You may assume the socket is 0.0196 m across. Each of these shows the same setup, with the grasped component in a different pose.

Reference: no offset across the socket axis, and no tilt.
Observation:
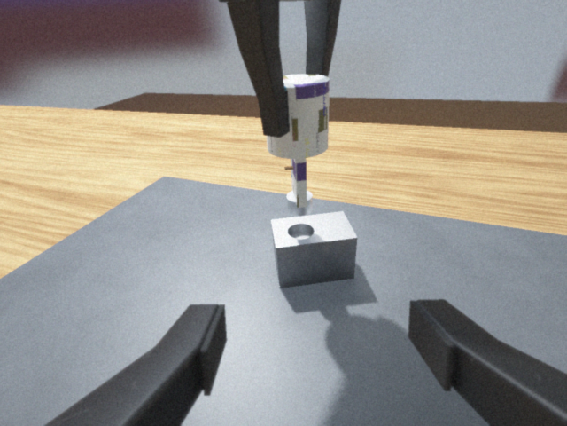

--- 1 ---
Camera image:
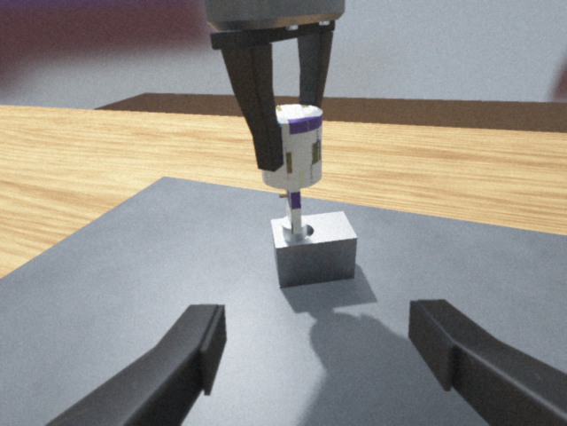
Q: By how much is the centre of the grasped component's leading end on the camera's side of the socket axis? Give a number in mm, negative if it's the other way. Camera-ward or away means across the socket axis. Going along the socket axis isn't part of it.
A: +7.5
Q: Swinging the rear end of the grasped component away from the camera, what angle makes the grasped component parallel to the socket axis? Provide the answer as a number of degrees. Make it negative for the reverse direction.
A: 0
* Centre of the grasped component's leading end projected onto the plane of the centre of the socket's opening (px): [294, 237]

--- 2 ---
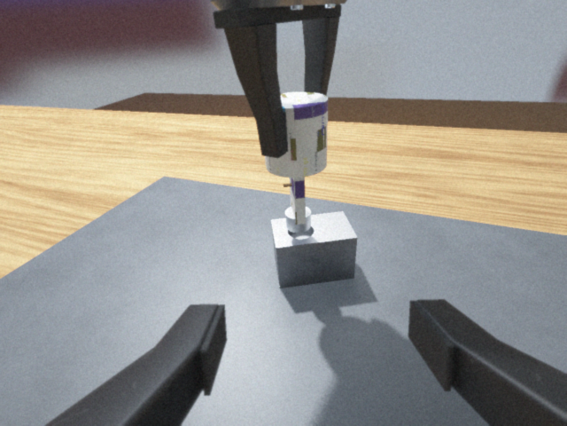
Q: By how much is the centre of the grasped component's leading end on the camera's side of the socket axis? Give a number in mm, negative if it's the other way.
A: +6.8
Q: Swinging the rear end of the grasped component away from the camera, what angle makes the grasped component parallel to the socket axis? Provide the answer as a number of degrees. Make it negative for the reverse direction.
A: 0
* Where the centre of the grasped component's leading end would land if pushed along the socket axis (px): [298, 236]

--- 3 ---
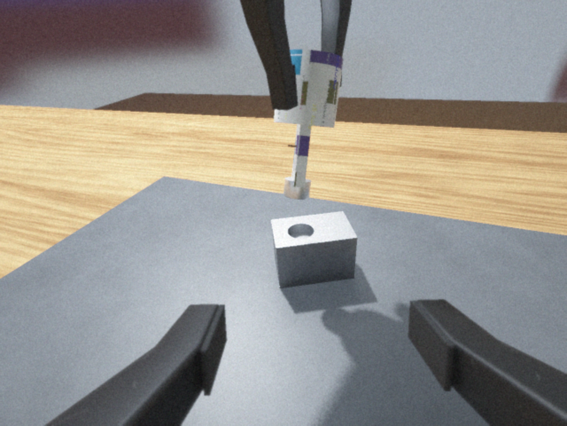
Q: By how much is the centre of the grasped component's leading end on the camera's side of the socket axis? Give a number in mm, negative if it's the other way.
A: +4.6
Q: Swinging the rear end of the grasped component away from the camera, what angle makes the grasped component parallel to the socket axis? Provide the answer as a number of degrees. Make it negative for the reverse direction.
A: -17
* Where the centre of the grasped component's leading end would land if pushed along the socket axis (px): [297, 234]

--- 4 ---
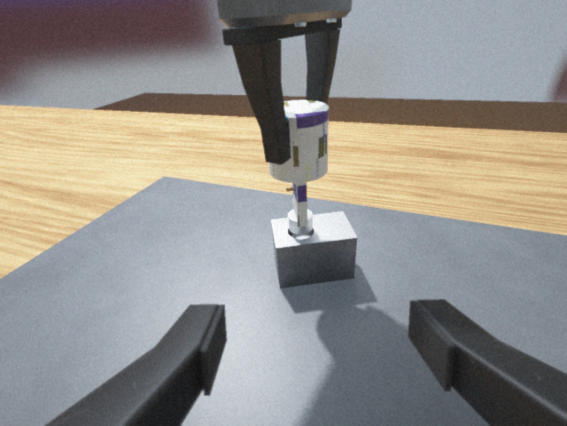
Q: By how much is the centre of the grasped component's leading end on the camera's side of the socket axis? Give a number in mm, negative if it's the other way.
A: +0.3
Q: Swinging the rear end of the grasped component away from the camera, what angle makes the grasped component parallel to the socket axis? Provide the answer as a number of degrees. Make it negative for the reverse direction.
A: 0
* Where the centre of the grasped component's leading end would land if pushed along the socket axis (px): [300, 231]

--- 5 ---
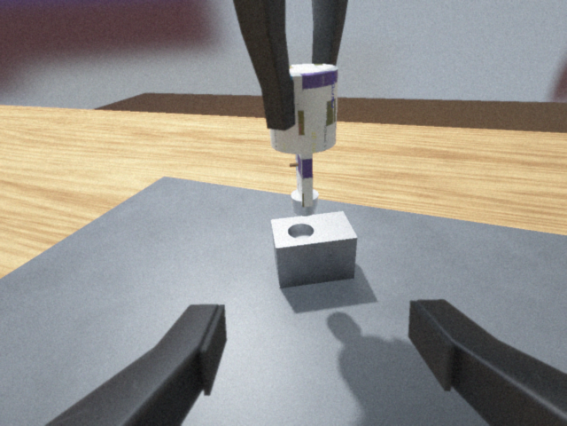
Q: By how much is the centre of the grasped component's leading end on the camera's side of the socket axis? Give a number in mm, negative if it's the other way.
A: +10.8
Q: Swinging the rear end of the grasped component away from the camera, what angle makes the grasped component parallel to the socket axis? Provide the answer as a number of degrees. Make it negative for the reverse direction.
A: 0
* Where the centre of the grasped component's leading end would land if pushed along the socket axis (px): [306, 239]

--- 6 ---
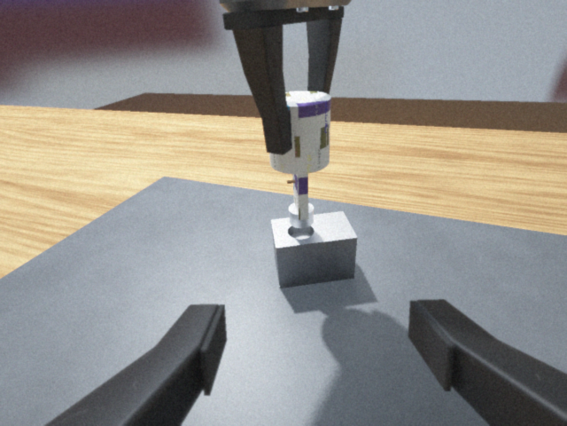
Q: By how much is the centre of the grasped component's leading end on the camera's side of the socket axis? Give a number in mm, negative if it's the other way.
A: +0.5
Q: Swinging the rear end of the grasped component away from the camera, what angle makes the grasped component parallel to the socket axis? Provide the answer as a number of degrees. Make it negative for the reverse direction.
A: 0
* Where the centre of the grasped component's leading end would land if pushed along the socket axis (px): [301, 231]

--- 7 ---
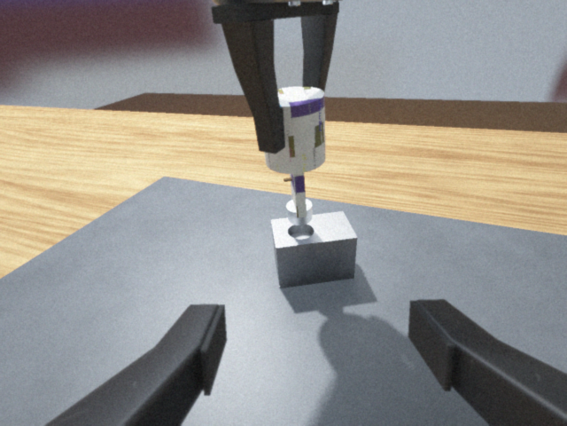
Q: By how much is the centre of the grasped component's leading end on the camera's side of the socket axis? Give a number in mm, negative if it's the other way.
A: +0.1
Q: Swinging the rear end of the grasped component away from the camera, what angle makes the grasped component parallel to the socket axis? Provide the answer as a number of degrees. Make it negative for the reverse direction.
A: +3
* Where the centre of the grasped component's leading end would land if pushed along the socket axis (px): [300, 230]
